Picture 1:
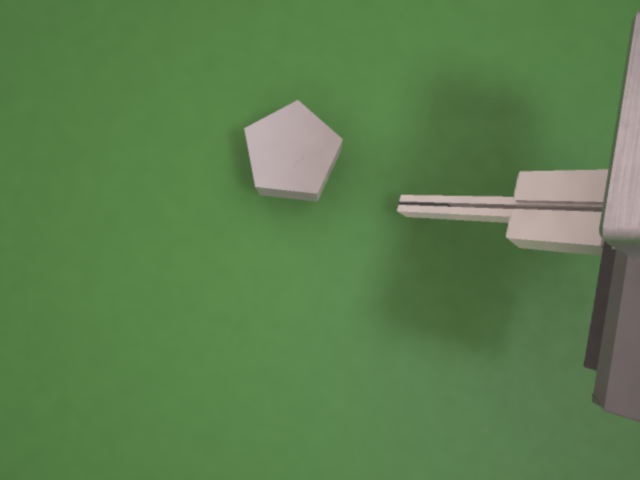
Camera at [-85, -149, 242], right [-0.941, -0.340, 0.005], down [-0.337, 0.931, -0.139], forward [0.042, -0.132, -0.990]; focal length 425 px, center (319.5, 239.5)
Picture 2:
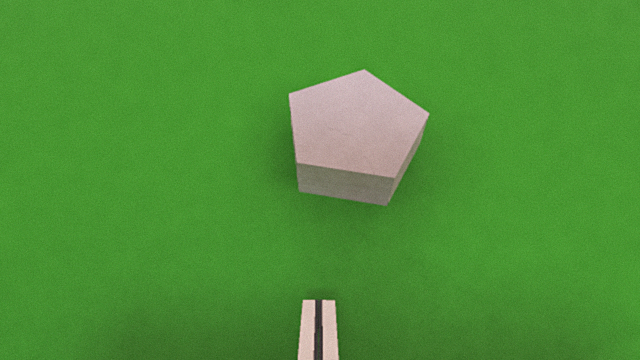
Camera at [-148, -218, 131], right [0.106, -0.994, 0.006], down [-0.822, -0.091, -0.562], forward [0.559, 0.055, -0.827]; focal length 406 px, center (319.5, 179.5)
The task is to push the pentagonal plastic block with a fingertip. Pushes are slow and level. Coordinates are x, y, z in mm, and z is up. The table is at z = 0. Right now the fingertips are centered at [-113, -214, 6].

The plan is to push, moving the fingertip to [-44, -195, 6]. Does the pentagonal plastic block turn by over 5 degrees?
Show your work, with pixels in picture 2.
The push goes from [318, 314] to [289, 136].
In picture 2, it goes mostly up.
The center of mass is at [352, 136]. Projected to the push's height, it's at [352, 141].
The push's line passes left of the center of mass.
Pushing up, left of the center of mass, turns it clockwise.
Answer: Yes
